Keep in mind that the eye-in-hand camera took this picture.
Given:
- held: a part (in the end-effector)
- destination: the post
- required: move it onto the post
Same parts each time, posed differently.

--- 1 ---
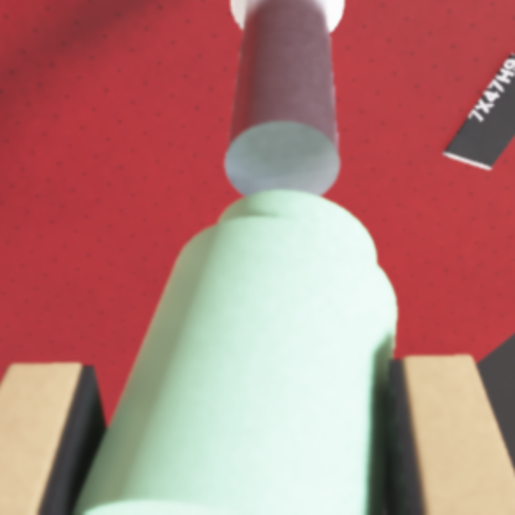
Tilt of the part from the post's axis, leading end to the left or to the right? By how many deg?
right, 10°
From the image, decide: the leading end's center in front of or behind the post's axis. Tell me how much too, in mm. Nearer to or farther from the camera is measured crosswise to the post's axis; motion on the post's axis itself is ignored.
behind, 5.2 mm

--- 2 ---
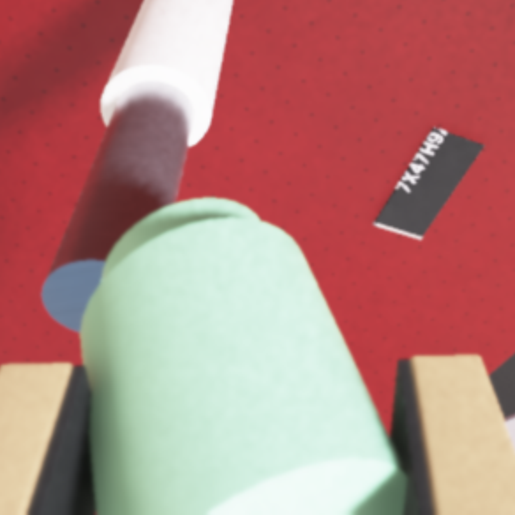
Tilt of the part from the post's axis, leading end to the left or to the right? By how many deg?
left, 19°
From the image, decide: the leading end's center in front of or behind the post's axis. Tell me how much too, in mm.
in front, 21.2 mm

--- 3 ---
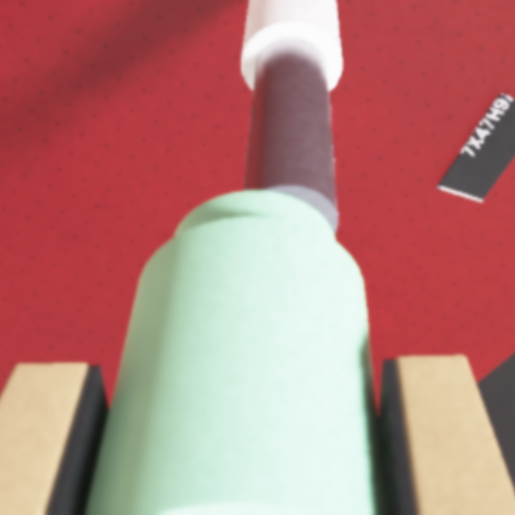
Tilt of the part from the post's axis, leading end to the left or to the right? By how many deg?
left, 1°
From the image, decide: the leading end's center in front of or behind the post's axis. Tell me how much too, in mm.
in front, 16.2 mm

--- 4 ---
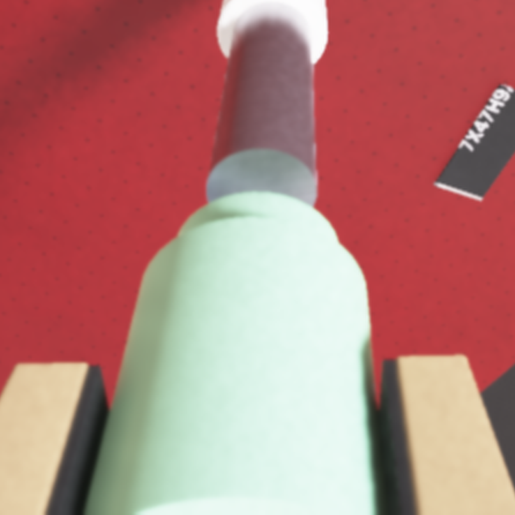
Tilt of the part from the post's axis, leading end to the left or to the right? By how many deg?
0°
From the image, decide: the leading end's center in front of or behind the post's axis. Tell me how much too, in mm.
0.0 mm

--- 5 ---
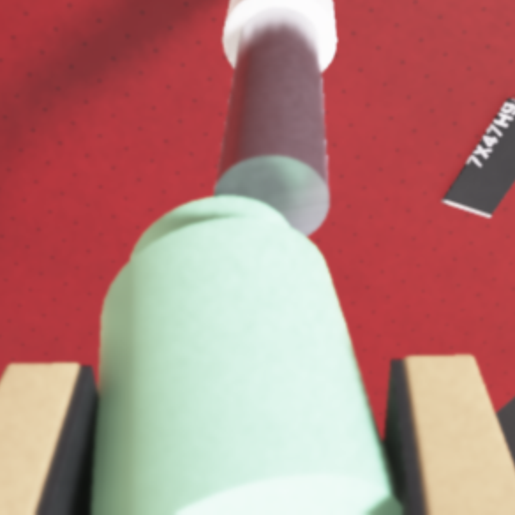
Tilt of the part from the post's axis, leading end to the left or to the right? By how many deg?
left, 12°
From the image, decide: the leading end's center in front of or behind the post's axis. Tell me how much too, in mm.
behind, 4.5 mm

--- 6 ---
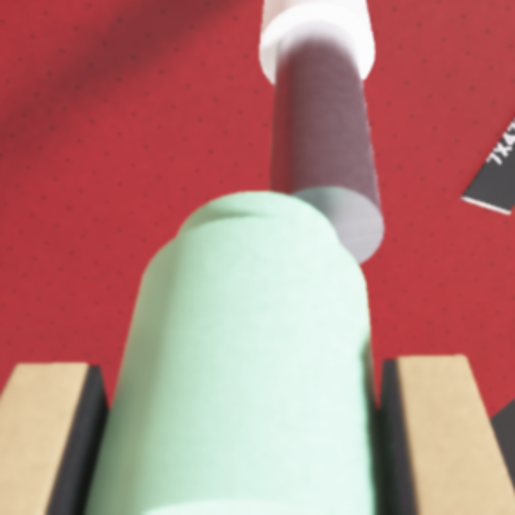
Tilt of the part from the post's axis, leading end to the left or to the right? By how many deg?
0°
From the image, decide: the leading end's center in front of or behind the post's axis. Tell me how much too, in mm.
in front, 0.2 mm

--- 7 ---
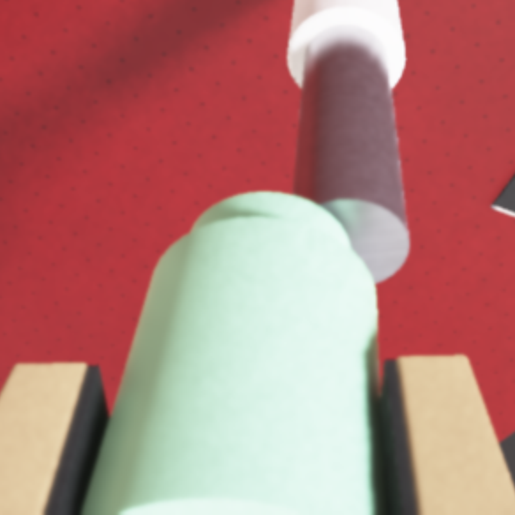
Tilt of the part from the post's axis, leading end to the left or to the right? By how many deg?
0°
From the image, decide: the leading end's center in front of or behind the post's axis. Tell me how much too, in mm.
behind, 0.8 mm

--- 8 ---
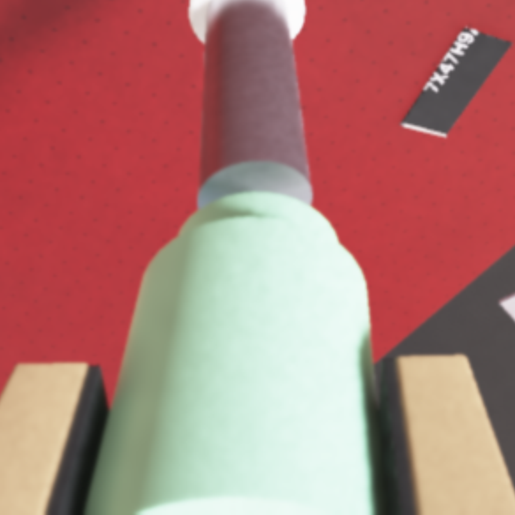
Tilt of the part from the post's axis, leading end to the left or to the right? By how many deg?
right, 5°
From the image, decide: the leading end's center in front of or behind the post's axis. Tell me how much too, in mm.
behind, 0.3 mm
